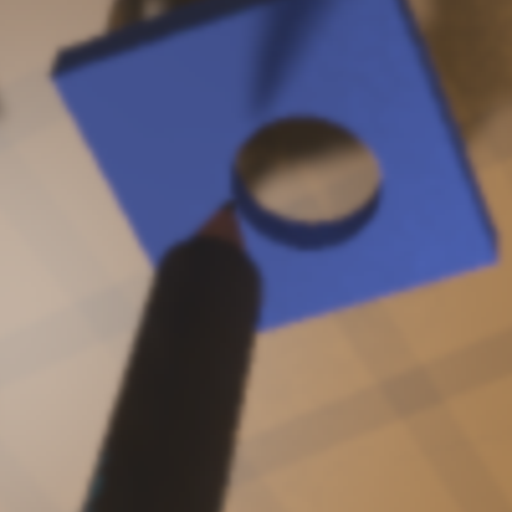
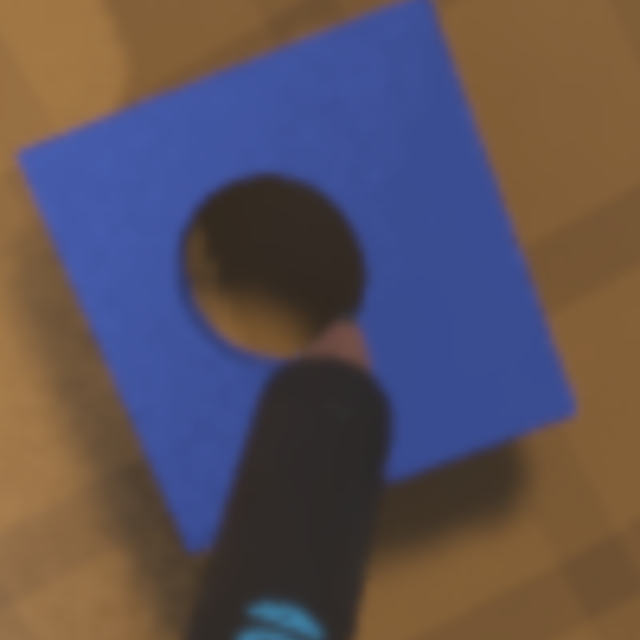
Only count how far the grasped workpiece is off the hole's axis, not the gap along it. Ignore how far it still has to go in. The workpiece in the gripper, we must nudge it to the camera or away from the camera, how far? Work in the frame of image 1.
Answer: Away from the camera, 1.1 mm.
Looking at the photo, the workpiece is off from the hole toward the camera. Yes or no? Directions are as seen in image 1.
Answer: Yes
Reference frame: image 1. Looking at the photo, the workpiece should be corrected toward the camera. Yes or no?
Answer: No
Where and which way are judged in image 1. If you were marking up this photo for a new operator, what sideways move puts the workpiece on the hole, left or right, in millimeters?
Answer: Right, 9.8 mm
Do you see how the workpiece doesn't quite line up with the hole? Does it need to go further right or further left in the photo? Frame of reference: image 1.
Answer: It needs to go further right.
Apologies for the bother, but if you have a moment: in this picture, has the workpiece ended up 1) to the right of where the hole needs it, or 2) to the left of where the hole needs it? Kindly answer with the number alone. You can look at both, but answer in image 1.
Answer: 2
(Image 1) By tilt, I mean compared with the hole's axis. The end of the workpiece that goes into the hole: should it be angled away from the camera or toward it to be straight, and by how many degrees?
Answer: Toward the camera, 11°
